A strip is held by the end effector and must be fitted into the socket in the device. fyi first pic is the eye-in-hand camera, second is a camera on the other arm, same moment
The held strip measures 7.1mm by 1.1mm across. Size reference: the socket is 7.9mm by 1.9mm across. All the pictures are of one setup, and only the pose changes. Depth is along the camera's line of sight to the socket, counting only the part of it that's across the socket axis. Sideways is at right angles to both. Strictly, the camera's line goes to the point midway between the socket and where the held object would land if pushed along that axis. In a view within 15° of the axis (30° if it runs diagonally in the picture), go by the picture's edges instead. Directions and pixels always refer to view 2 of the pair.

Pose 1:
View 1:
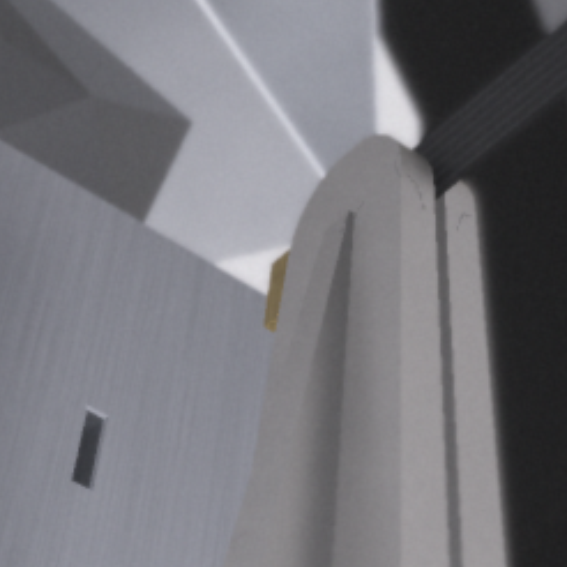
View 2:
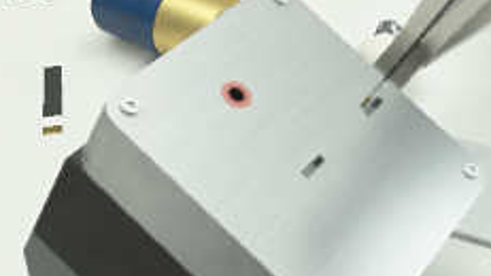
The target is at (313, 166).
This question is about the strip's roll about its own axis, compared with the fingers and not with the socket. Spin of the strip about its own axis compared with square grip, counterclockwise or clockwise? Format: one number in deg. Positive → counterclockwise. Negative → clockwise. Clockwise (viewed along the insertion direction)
0.0

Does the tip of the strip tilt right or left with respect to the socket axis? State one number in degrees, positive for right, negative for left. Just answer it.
0.0

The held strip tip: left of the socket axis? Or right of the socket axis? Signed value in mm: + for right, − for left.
0

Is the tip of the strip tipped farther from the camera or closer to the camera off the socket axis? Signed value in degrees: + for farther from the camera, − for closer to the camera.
0.0
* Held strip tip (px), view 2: (369, 99)
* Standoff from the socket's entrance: 28 mm

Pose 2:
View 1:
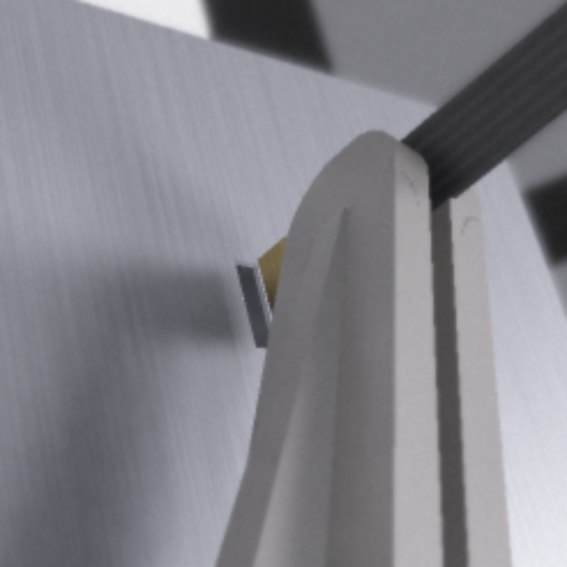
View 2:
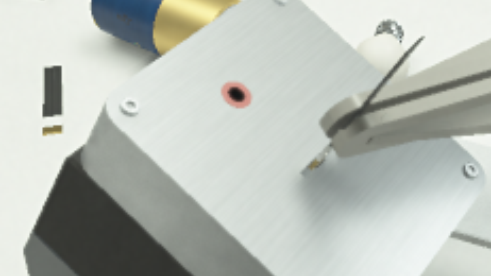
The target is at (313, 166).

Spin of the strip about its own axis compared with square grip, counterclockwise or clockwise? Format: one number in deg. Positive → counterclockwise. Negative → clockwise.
+22.9

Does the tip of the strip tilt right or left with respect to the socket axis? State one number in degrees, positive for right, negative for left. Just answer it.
+0.1

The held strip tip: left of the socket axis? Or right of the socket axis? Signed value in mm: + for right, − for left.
0

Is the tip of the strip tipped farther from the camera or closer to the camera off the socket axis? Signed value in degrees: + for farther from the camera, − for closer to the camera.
0.0
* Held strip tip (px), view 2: (318, 161)
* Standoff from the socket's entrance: 2 mm

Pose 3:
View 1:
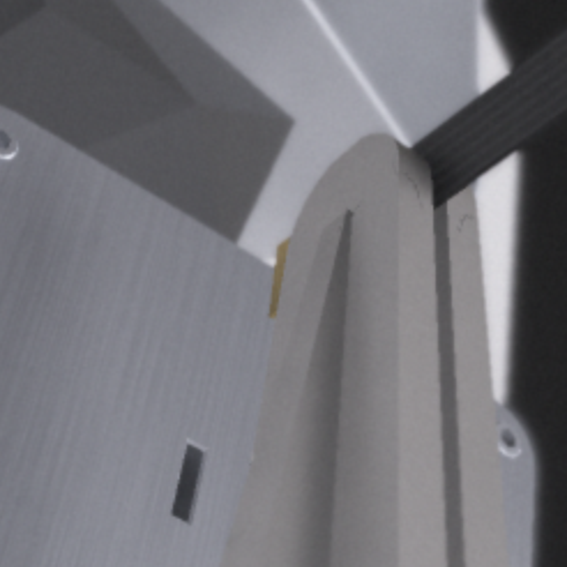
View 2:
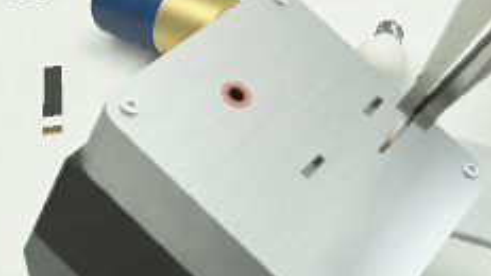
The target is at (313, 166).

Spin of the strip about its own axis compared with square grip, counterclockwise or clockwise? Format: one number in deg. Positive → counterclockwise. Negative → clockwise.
+5.9

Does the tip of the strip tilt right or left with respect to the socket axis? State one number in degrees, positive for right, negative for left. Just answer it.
-1.6

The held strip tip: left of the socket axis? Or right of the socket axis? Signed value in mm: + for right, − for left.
+9

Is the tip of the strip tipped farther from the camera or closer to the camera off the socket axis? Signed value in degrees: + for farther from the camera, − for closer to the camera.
-5.2
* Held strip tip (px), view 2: (385, 143)
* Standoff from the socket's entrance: 26 mm

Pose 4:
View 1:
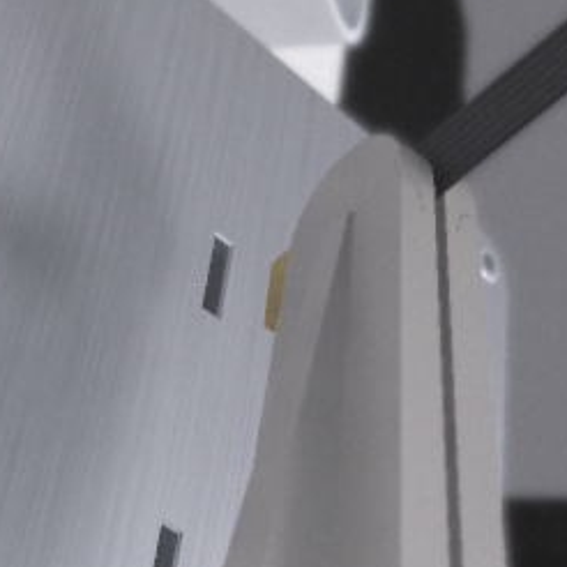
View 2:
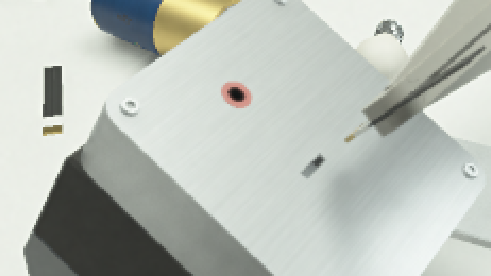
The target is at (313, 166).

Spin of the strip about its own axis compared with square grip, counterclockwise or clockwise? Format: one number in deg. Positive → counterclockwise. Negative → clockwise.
0.0

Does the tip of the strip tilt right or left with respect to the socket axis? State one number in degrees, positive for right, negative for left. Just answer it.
-10.0

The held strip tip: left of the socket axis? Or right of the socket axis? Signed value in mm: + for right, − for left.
+2

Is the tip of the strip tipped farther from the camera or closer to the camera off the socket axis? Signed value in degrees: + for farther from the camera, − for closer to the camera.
+7.5
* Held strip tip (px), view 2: (354, 133)
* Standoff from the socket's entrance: 10 mm
